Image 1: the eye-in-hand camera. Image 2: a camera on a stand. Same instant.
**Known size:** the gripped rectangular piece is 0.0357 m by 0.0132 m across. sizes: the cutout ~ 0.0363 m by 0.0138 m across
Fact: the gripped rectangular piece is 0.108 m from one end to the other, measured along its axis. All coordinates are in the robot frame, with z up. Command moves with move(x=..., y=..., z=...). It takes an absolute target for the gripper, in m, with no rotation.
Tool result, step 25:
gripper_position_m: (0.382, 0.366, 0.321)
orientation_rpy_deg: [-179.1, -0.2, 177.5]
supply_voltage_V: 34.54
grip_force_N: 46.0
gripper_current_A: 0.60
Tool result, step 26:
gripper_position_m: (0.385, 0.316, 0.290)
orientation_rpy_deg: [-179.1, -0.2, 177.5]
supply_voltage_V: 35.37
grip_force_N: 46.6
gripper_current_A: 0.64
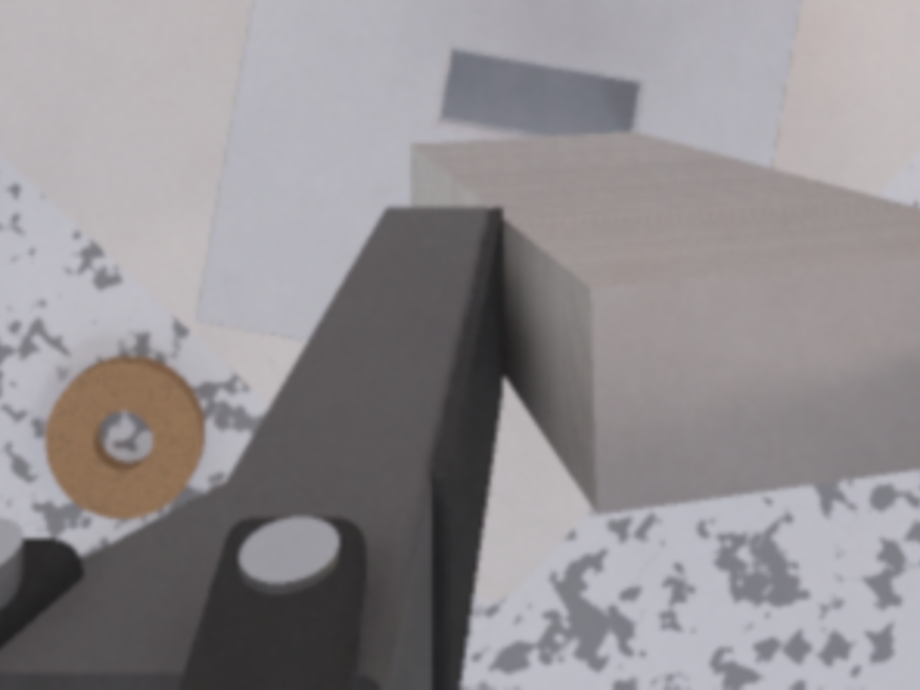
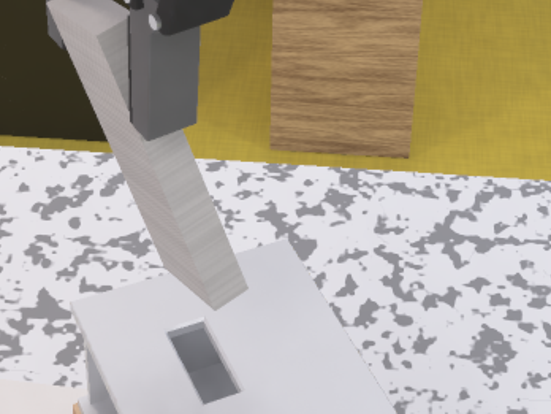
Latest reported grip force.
46.6 N
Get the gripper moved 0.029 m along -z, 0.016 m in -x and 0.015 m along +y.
move(x=0.369, y=0.331, z=0.261)
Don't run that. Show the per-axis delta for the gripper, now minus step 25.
(0.003, -0.050, -0.031)
